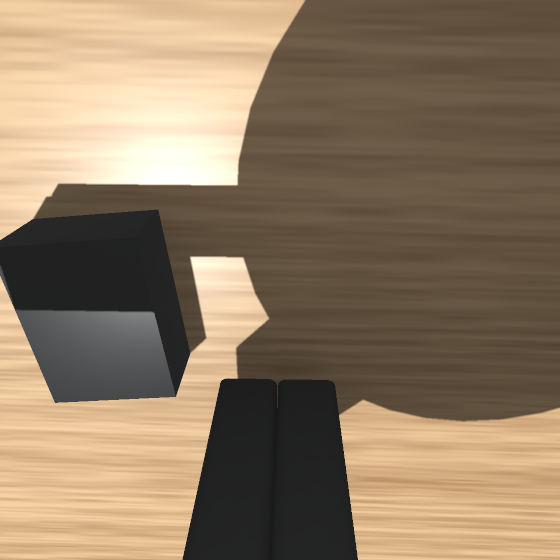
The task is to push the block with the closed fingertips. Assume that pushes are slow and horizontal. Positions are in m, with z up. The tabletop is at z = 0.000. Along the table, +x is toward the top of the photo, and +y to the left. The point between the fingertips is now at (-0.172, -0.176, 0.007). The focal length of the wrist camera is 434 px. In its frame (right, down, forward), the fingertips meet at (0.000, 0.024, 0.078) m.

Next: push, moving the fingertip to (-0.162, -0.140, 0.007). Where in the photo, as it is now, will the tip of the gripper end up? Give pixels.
(65, 367)

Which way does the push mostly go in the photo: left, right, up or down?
left

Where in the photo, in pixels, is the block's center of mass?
(105, 308)

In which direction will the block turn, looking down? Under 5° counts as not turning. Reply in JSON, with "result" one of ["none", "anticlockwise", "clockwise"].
{"result": "clockwise"}
